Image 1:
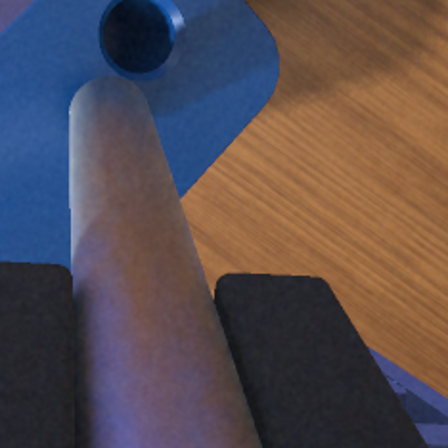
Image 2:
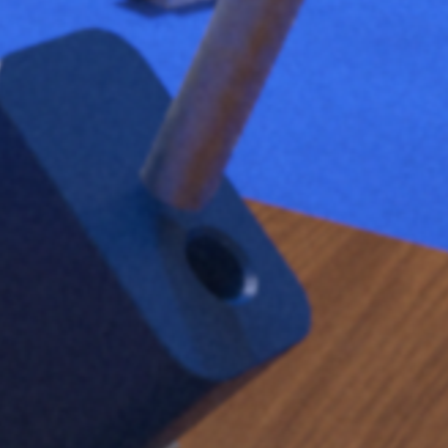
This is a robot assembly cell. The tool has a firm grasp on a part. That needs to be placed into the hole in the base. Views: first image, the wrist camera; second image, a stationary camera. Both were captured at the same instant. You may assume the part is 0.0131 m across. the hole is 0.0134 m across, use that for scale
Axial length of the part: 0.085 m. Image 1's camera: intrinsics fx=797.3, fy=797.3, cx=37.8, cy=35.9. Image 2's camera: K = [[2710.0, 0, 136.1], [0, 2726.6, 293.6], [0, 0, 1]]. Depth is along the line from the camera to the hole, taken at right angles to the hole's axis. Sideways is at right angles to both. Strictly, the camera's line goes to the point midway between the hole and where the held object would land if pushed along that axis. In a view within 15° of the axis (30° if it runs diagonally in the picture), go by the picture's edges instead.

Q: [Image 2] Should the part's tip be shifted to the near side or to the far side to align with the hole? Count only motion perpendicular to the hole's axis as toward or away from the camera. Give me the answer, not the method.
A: Far side
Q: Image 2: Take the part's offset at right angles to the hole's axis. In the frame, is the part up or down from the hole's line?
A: It's up from the line in the frame.
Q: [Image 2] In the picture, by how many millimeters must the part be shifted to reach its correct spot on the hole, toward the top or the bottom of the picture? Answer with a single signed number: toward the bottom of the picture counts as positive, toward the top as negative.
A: +15.1 mm
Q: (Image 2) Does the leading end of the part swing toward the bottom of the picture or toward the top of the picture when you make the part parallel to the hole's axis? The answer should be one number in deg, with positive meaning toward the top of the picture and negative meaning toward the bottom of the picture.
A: 21
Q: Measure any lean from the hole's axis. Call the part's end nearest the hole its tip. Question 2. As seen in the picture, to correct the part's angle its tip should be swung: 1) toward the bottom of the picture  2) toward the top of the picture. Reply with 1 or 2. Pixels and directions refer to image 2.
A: 2
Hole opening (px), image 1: [142, 34]
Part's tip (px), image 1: [109, 114]
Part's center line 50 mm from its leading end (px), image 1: [134, 268]
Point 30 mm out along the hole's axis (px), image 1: [229, 30]
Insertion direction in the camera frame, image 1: [-0.27, 0.02, 0.96]
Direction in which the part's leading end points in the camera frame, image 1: [0.03, -0.22, 0.98]
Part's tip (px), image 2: [175, 188]
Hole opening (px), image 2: [220, 264]
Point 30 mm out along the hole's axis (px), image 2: [330, 171]
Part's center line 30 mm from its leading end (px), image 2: [242, 43]
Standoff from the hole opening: 4.4 mm
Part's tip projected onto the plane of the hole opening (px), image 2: [160, 201]
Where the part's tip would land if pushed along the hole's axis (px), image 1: [100, 112]
